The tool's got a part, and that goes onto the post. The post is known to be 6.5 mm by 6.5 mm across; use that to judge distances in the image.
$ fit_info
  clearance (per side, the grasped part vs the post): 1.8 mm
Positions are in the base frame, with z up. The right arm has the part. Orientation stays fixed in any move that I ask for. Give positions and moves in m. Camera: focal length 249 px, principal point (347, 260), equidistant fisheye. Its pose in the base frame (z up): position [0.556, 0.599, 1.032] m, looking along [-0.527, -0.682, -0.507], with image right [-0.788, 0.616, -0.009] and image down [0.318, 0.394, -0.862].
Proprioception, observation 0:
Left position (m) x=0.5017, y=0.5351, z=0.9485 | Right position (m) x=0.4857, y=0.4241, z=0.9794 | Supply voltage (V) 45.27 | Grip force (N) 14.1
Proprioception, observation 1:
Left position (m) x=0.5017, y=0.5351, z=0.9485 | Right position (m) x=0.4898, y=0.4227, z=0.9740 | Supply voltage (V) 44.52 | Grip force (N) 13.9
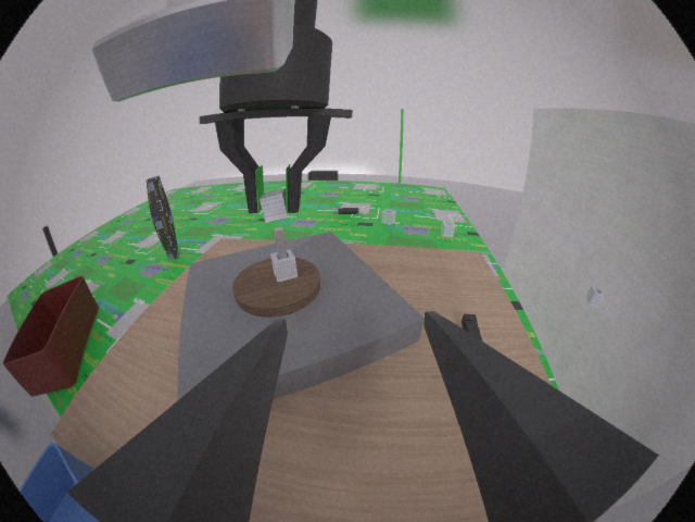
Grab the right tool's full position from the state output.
x=0.4898, y=0.4227, z=0.9740

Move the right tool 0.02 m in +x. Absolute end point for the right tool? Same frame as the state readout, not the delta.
x=0.5098, y=0.4227, z=0.9740
